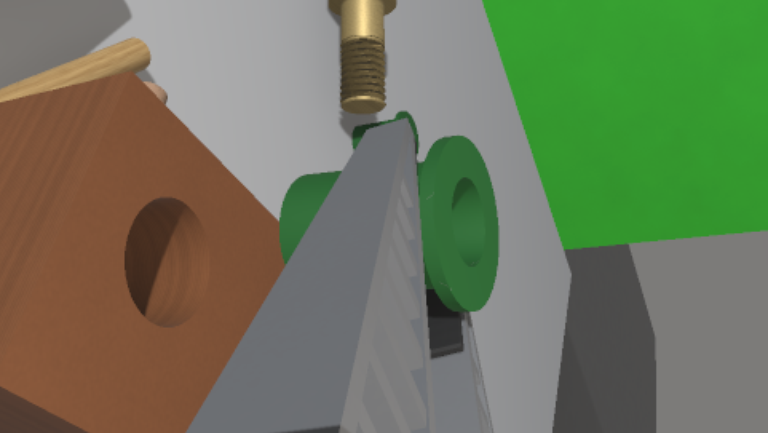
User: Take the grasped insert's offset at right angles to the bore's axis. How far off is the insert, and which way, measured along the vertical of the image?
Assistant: 1.8 mm toward the top
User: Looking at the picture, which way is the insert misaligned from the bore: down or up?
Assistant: Up
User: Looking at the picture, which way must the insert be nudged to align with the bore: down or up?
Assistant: Down
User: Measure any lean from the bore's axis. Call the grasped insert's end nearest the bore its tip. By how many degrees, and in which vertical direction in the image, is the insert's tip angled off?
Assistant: 2° up
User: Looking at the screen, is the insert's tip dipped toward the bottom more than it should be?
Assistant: No
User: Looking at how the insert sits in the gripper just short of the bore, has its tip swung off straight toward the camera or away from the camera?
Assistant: Its tip has swung 2° away from the camera.
